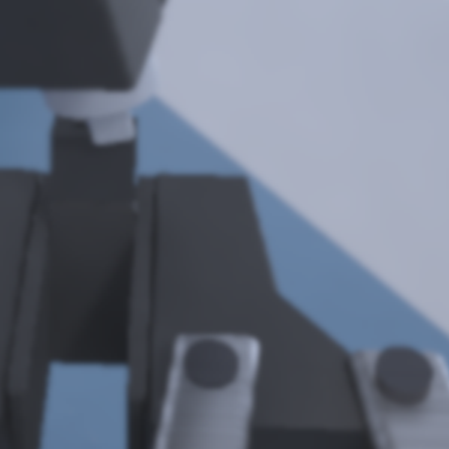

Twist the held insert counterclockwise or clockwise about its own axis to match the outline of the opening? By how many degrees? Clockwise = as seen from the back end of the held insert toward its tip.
Hard to tell from this view: somewhere between 23 deg clockwise and 11 deg counterclockwise. I'd look again from closer, or from another side.

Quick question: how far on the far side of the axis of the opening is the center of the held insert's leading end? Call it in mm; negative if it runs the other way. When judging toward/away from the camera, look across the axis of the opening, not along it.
-4.2

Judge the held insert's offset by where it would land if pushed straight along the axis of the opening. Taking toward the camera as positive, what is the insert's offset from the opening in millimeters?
4.2 mm

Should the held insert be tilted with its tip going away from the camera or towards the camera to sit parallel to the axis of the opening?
Towards

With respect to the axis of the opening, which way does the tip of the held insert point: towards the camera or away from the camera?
Away

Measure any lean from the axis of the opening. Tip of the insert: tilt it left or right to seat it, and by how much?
Left by 12°

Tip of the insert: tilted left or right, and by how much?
Right by 12°
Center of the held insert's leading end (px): (114, 138)
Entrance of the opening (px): (94, 125)
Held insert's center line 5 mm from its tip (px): (103, 95)
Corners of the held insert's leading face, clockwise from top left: (94, 138), (134, 131), (134, 138), (94, 145)

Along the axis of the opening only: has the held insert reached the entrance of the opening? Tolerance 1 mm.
Yes
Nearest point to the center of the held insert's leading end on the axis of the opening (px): (94, 119)
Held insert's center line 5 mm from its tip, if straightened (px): (115, 86)
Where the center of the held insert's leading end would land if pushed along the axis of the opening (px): (114, 144)
